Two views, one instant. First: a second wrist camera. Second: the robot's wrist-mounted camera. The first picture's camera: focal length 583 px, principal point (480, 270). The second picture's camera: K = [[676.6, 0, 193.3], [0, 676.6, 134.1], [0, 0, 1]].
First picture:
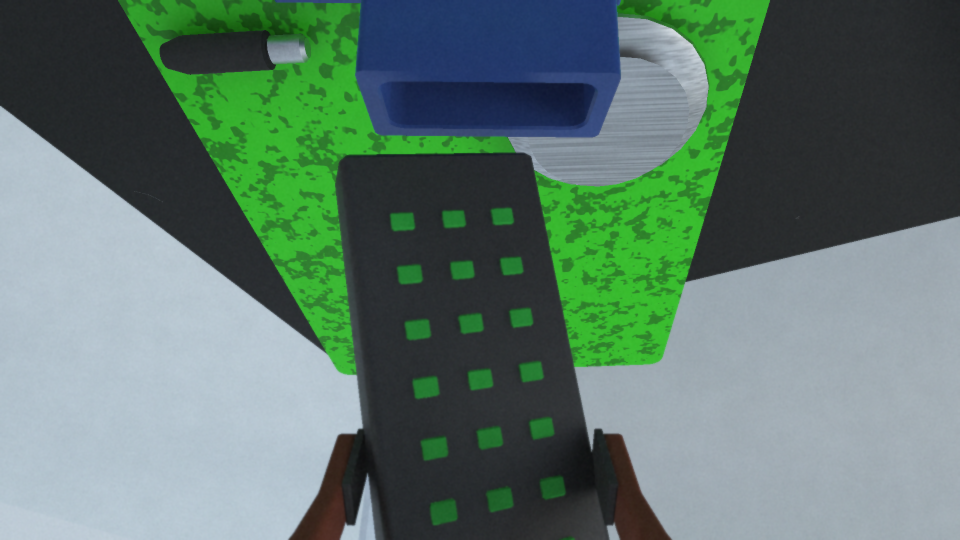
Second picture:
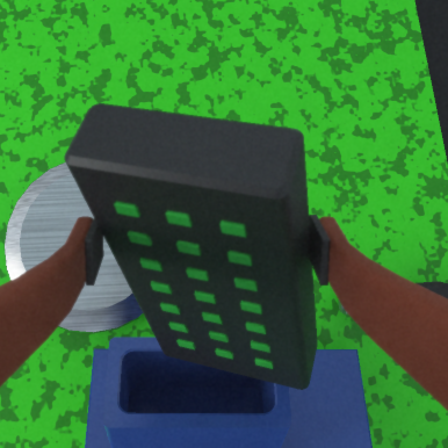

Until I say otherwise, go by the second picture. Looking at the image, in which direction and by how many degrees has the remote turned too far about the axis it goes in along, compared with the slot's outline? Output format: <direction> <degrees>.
clockwise 18

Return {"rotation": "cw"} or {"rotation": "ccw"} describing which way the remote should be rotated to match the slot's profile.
{"rotation": "ccw"}

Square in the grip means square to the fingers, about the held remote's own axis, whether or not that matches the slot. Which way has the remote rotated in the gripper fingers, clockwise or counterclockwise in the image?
Clockwise

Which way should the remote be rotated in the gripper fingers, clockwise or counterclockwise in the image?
Counterclockwise

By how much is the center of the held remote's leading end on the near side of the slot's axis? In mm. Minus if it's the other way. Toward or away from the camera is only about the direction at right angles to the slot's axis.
-7.6

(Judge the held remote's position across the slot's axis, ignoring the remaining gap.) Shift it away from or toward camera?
Toward

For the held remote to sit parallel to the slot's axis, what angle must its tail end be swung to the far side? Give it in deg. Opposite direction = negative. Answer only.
0

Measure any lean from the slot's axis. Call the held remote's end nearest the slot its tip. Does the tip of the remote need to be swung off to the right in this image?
No.

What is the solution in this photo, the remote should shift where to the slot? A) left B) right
A

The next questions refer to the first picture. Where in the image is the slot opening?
(487, 107)

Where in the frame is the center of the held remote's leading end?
(433, 166)

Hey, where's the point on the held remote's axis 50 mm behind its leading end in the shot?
(466, 369)

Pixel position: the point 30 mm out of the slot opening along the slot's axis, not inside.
(486, 224)

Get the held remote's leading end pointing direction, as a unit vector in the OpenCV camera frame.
[-0.16, -0.96, 0.24]

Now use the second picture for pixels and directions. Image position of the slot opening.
(197, 380)

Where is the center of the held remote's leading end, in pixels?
(239, 347)

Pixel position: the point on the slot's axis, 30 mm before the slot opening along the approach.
(198, 345)

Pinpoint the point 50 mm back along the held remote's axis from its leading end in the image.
(217, 271)

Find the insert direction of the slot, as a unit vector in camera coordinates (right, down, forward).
[-0.01, 0.62, 0.78]

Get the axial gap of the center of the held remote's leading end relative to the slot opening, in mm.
13.0 mm

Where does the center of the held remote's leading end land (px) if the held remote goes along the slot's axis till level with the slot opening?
(236, 362)

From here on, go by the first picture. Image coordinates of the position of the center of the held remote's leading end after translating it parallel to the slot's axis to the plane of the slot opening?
(435, 119)
